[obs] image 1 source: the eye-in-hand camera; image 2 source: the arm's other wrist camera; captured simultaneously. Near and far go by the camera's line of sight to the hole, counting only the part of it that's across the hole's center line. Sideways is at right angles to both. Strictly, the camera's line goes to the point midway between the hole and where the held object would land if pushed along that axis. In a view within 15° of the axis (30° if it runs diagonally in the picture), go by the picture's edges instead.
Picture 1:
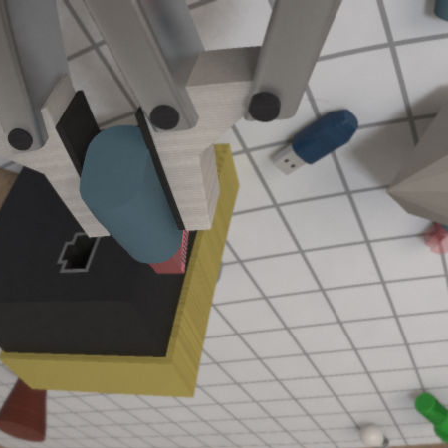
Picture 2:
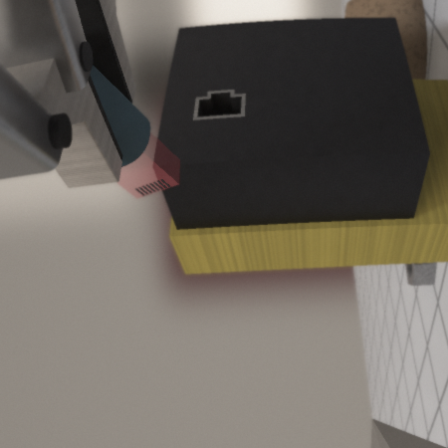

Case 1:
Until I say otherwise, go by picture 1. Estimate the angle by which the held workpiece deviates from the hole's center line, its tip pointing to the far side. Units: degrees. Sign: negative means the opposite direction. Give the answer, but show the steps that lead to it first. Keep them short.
If it were straight, the held workpiece would be seen about 44° from end-on
It's seen about 24° from end-on
Its back end leans 44 - 24 = 20° to the near side, so its tip points to the far side
So: +20
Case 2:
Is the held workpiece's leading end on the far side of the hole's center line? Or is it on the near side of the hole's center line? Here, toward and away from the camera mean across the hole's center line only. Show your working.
Picture 1: tip at x=173, y=250, hole at x=81, y=251
Picture 2: tip at x=159, y=180, hole at x=219, y=106
Let g be the gap along the axis, d the offset away from picture 1's camera, and s the offset to the right in picture 1
s ≈ 21.2 mm
In picture 1 it looks -12.0 mm out along the axis: 0.75 g + 0.66 d - 0.06 s = -12.0
In picture 2 it looks -16.9 mm across the axis (right is positive): 0.89 d + 0.46 s = -16.9
Solving: g = 12.0 mm, d = -29.9 mm
So: Near side
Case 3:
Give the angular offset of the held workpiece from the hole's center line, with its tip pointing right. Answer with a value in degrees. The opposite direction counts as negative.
+7
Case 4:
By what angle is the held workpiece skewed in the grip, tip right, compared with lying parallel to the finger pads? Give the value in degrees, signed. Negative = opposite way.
-6
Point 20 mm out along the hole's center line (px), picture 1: x=51, y=203
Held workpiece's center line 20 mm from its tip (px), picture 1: x=150, y=217
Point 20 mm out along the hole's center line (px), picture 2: x=209, y=51
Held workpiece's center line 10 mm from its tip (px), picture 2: x=133, y=158
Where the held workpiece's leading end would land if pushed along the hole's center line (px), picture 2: x=170, y=209
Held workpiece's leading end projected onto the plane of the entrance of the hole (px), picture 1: x=186, y=279
